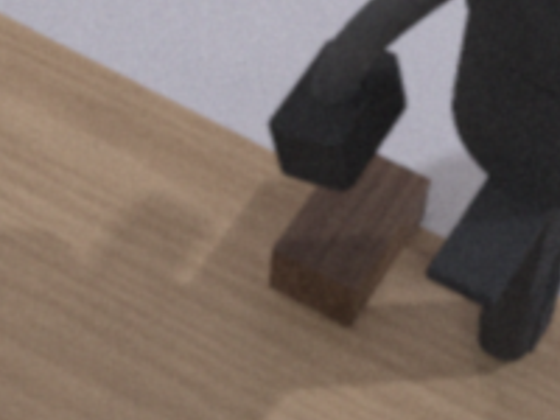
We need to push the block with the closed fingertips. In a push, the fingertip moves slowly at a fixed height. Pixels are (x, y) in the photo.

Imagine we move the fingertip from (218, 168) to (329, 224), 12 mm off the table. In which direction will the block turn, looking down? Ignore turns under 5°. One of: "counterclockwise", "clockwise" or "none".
none
